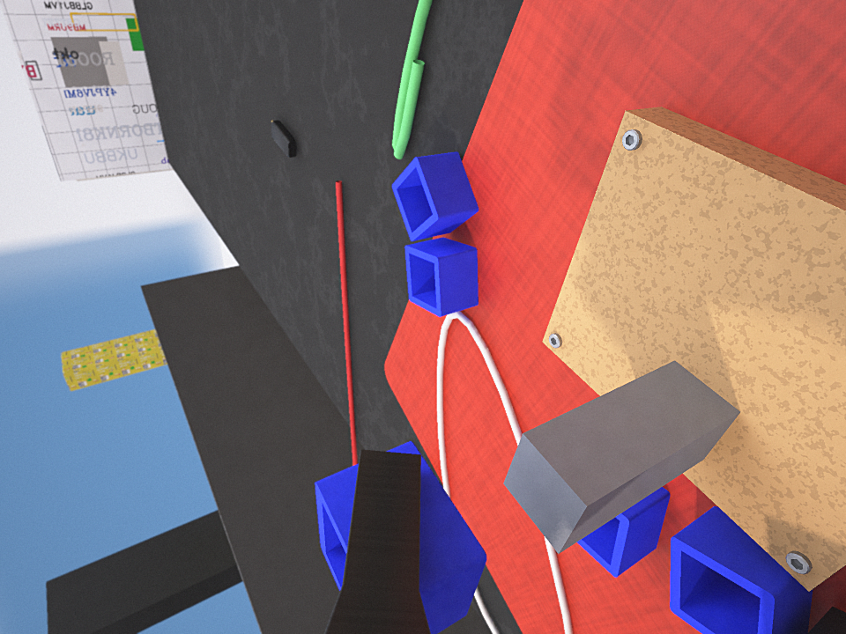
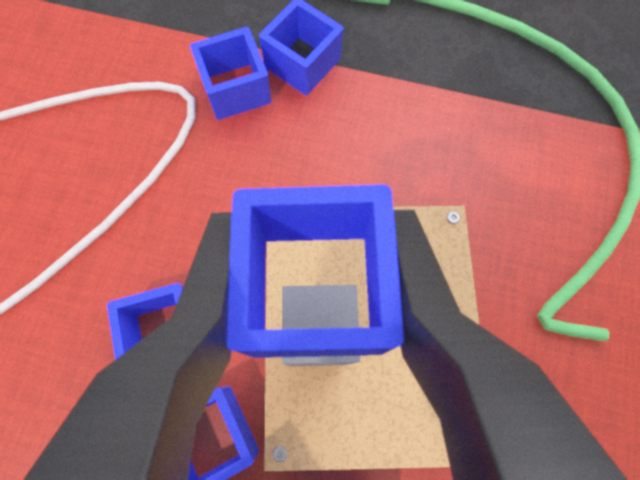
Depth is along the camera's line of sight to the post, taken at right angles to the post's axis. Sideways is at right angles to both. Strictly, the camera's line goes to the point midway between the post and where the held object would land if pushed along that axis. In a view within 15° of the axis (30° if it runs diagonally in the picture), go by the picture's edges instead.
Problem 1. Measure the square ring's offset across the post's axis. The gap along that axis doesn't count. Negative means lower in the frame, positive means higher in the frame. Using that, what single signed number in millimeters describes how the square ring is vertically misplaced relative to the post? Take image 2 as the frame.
+4.6 mm
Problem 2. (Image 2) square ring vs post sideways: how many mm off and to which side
1.5 mm, left
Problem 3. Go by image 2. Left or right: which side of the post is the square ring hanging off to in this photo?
left
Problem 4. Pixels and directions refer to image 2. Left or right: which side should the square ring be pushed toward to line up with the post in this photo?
right
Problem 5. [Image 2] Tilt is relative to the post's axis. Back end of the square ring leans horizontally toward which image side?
Left
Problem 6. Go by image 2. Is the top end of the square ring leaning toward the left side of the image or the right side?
Left side
